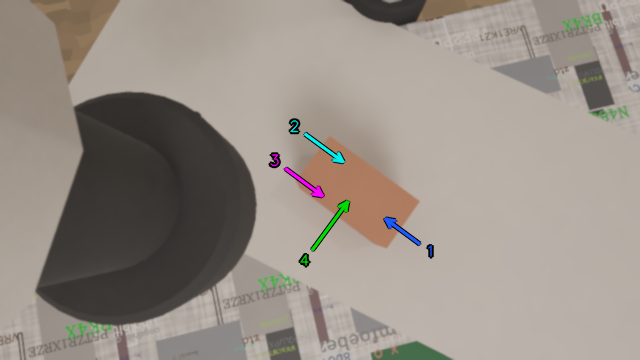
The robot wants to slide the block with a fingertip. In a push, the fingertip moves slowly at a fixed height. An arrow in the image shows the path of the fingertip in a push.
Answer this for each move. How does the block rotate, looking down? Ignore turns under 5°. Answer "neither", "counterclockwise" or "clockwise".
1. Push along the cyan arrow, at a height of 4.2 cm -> clockwise
